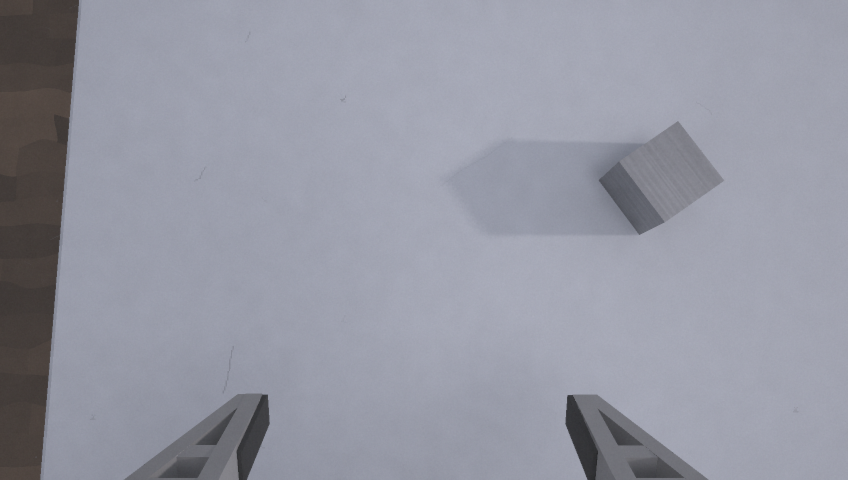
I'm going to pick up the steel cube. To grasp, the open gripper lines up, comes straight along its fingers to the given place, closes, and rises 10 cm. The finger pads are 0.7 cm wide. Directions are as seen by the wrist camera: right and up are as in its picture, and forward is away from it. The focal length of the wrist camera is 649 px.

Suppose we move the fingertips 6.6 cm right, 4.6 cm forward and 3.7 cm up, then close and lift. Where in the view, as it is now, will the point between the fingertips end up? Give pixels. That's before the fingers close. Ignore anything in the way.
(658, 232)

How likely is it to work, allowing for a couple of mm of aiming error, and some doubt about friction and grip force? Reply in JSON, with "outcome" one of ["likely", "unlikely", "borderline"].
{"outcome": "unlikely"}

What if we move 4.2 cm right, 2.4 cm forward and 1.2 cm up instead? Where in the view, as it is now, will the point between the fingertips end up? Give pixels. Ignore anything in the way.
(591, 334)
